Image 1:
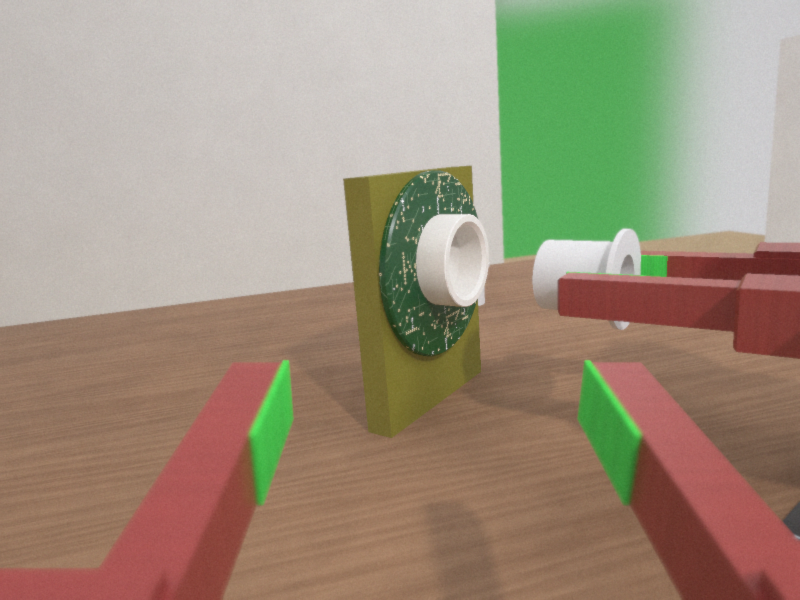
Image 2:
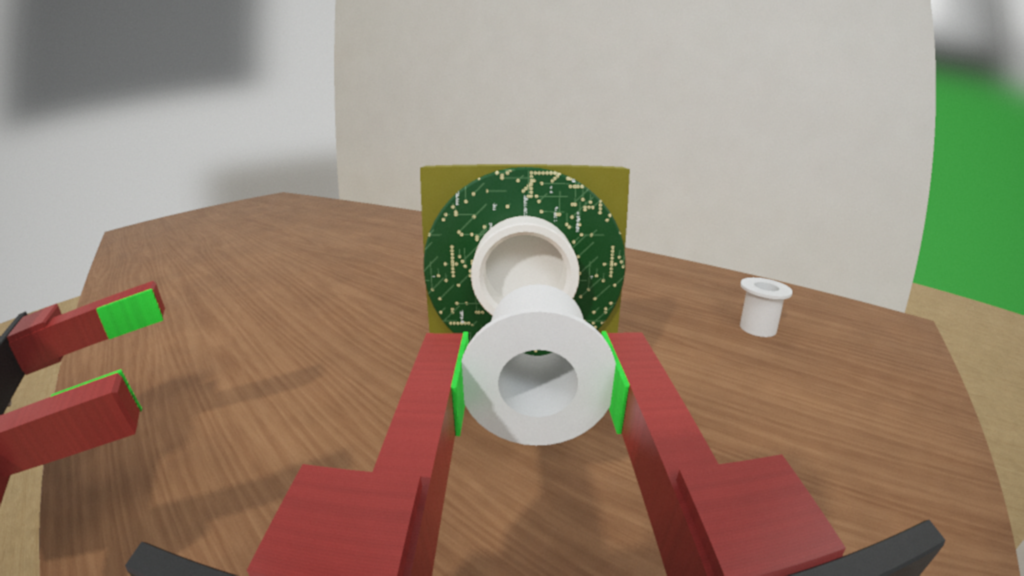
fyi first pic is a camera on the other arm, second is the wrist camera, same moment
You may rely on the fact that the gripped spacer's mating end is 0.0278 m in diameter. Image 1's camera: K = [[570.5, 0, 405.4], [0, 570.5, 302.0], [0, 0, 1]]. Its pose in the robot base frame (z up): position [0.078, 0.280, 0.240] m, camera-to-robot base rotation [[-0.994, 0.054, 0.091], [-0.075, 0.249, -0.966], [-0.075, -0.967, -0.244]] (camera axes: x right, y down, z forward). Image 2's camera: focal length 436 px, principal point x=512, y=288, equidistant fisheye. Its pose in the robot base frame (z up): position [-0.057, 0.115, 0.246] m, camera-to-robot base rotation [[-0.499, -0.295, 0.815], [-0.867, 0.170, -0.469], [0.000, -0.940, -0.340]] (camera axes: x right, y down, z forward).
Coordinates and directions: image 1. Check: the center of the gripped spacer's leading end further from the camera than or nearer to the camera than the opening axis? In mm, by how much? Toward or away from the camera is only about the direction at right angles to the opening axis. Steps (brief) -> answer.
Image 1: leading end at x=547, y=274, opening at x=468, y=261
Image 2: leading end at x=537, y=328, opening at x=525, y=276
Let g be the gap along the axis, d the offset away from image 1's camera, and s the offset downward in image 1
s ≈ 4.1 mm
In image 1 it looks 31.9 mm out along the axis: 0.88 g + 0.47 d = 31.9
In image 2 it looks 2.2 mm across the axis (right is positive): 0.95 d - 0.31 s = 2.2
Solving: g = 34.3 mm, d = 3.7 mm
Final answer: 3.7 mm further
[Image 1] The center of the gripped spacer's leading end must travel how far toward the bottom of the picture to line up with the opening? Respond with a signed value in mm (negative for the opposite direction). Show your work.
Leading end at x=547, y=274, opening at x=468, y=261
Gap along the axis ≈ 34.2 mm
Pushed straight in, it lands at x=472, y=270
Its miss has a component of 9.5 px toward the bottom of the picture
Scale that way ≈ 2.3 px/mm
Offset = 9.5 / 2.3 = 4.1 mm
Final answer: -4.1
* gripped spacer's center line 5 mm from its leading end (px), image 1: x=559, y=275
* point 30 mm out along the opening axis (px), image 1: x=534, y=263
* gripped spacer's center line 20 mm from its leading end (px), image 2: x=537, y=361
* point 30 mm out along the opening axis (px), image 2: x=528, y=308
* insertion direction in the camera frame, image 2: [0.00, -0.34, 0.94]
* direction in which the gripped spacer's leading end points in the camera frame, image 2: [0.05, -0.34, 0.94]
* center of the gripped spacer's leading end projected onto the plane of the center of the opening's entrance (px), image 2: x=532, y=289
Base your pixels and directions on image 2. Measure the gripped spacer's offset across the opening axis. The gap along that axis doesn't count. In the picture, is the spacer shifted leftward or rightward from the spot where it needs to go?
It's shifted rightward.
